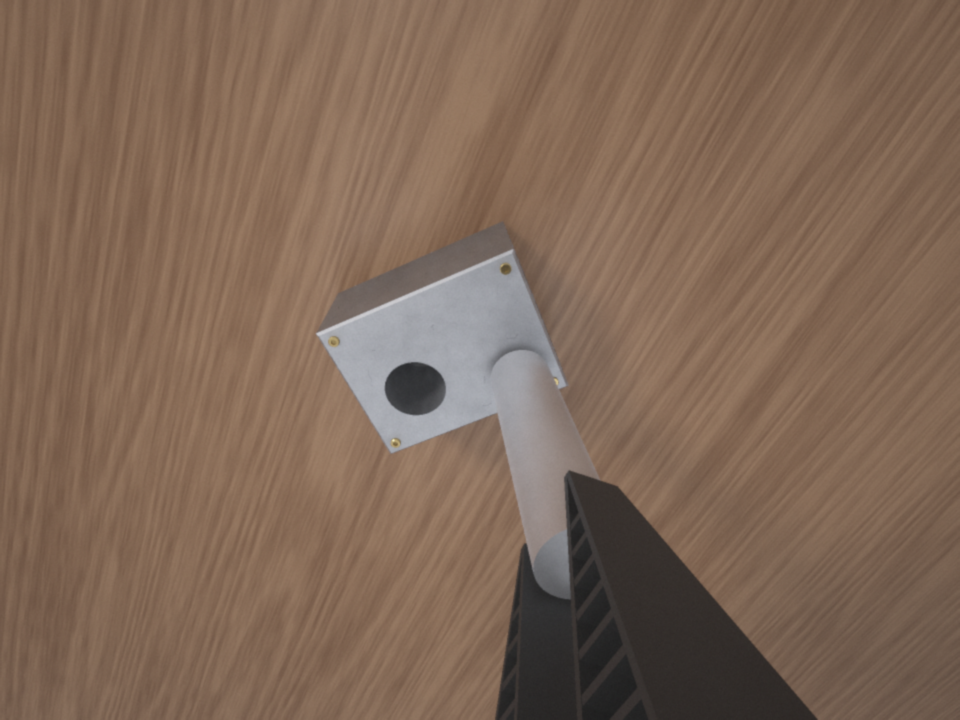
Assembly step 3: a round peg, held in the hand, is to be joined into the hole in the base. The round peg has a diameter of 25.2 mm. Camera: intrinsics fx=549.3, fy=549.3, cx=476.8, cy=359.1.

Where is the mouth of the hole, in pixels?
(415, 389)
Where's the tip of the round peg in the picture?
(520, 377)
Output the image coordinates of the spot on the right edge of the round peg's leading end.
(549, 375)
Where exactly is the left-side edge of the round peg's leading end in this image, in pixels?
(490, 379)
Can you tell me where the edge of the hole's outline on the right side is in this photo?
(446, 387)
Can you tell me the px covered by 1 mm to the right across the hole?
2.4
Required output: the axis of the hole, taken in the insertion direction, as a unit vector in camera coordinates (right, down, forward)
[-0.04, -0.45, 0.89]
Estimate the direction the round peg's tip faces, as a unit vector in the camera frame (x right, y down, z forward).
[-0.08, -0.43, 0.90]
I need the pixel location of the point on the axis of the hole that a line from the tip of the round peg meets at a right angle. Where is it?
(415, 391)
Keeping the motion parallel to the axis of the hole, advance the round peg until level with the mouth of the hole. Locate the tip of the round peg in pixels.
(519, 375)
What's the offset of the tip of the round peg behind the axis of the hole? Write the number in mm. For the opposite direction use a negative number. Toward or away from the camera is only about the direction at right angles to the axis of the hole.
-4.4
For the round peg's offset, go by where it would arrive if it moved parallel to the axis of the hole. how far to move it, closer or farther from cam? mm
farther, 4.4 mm
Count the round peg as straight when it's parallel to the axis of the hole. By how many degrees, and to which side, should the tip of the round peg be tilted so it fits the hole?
3° to the right
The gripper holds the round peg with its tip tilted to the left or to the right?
The tip is tilted to the left.
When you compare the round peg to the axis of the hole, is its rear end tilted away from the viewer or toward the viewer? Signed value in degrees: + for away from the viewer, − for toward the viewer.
-1
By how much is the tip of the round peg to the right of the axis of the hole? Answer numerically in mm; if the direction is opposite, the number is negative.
44.3
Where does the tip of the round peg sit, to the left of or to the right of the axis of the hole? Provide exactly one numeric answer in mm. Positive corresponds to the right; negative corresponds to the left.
44.3
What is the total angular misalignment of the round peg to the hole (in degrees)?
3°
